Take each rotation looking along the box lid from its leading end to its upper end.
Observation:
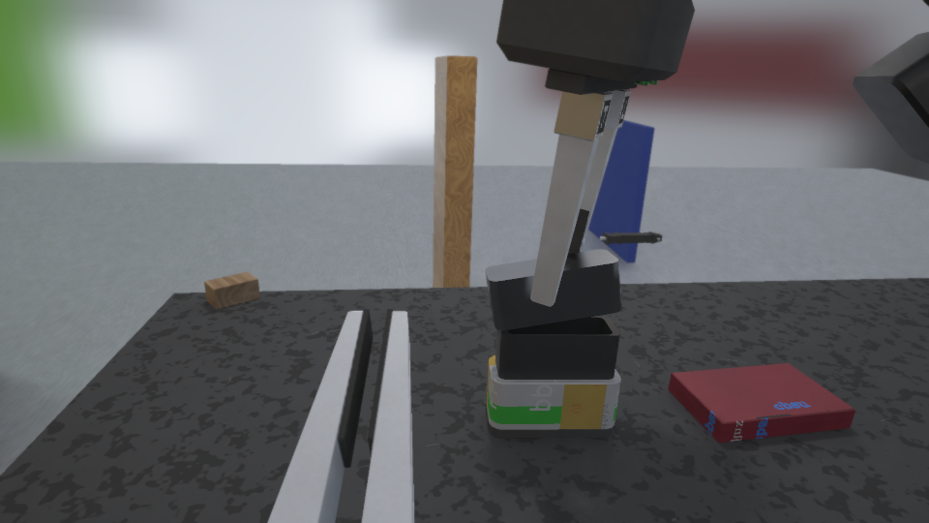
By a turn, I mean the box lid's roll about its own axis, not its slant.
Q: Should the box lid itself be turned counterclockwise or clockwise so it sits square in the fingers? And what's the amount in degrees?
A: 28 deg counterclockwise
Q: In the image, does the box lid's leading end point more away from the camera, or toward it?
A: Away
